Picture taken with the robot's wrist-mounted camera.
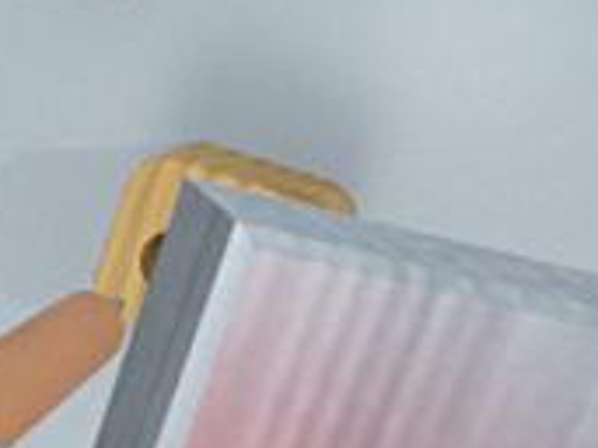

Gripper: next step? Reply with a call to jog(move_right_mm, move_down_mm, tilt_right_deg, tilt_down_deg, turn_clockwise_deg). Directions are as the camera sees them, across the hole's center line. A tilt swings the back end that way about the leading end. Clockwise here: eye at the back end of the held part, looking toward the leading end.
jog(0.2, 0.1, 0, 0, 0)
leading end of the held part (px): [120, 303]
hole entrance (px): [173, 263]
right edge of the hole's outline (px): [208, 267]
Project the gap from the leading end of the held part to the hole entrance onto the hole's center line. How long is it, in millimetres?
Unclear at this size: probably 38 to 66 mm. A closer look would settle it.
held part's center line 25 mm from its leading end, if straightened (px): [81, 333]
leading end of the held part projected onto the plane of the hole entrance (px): [172, 263]
